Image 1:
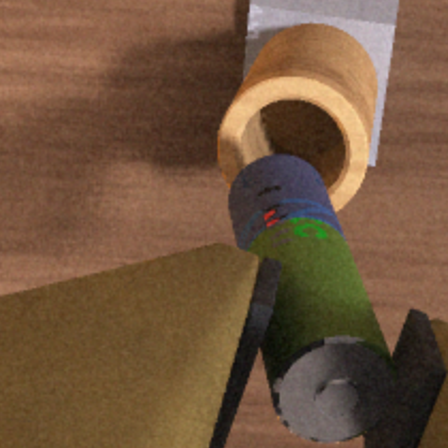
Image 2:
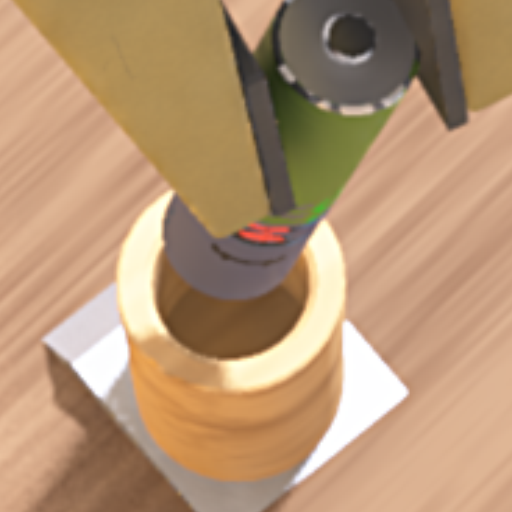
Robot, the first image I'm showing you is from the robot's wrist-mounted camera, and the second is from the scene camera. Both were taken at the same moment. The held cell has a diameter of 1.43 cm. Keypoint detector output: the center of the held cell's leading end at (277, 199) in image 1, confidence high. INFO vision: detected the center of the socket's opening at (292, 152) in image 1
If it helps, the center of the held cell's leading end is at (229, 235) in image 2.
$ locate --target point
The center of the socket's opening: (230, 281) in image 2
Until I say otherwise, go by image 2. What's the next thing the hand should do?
Swing the held cell's rear end 15 degrees left and 4 degrees toward the camera, pivoting on its tip. Then guide it straight in.
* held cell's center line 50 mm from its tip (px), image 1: (336, 393)
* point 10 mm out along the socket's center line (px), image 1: (285, 172)
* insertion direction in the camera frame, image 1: [0.07, -0.45, 0.89]
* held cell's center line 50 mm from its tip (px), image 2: (347, 41)
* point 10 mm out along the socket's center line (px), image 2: (227, 256)
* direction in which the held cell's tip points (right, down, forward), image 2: [-0.34, 0.41, 0.85]
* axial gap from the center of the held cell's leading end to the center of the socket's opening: 20 mm
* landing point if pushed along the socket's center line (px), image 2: (234, 287)
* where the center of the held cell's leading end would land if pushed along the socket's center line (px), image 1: (290, 157)
